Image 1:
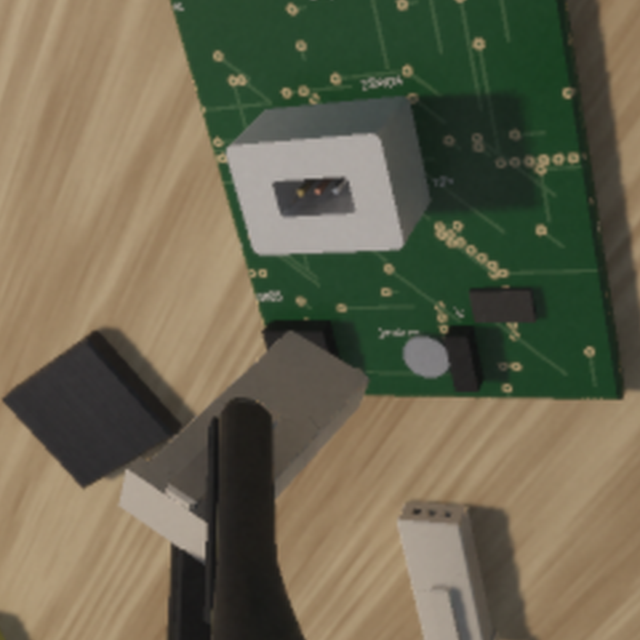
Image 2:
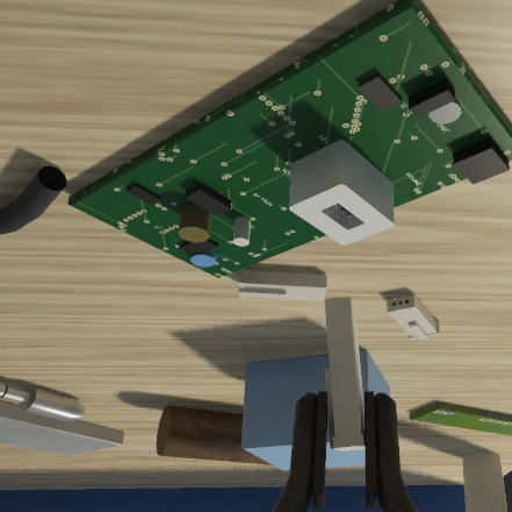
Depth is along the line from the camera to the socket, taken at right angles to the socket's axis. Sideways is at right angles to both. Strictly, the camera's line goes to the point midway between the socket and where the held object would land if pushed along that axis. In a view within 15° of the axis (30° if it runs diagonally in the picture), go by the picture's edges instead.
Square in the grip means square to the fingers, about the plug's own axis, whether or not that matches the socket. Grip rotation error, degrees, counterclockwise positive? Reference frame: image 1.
+6°
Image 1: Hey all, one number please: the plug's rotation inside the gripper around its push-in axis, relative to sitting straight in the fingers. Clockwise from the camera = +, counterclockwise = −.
-6°
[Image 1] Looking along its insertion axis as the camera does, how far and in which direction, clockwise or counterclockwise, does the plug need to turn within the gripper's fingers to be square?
It needs to turn 6° clockwise in the fingers.
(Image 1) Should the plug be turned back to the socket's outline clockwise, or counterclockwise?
counterclockwise
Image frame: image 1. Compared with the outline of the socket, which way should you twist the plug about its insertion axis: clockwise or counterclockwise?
Twist it counterclockwise.
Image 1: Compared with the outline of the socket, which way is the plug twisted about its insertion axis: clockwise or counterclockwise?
It's twisted clockwise.
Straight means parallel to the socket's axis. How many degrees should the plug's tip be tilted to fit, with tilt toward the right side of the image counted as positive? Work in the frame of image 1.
-8°
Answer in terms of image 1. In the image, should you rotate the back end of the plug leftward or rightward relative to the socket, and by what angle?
Rightward, 8°
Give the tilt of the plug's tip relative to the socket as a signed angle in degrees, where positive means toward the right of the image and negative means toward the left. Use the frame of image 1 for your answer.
+8°
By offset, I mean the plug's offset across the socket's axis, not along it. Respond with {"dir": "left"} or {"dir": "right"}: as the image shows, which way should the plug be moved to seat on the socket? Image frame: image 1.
{"dir": "left"}
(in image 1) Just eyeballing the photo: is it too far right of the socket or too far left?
It's too far right.
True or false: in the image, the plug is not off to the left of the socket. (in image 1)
True
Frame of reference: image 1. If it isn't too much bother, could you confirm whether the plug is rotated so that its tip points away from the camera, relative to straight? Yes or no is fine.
No
